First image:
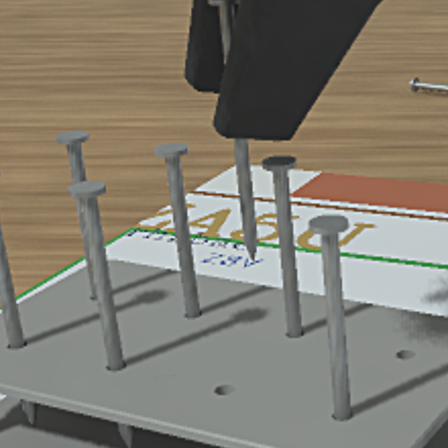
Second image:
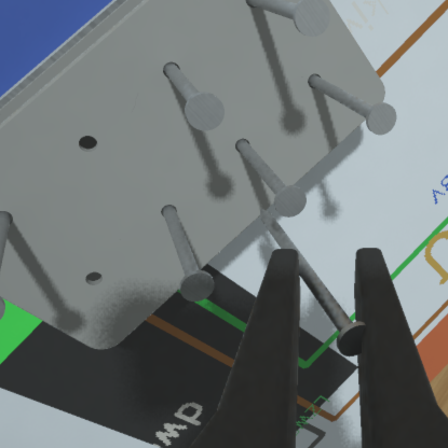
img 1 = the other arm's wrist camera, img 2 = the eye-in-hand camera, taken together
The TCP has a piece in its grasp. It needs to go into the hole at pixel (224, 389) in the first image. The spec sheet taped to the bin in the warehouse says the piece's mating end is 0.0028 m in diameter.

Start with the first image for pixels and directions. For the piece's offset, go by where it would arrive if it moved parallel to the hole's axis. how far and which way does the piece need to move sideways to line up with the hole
7.8 mm left
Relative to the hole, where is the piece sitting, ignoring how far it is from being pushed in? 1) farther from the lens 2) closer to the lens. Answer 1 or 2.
1
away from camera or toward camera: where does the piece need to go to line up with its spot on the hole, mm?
toward camera, 38.0 mm
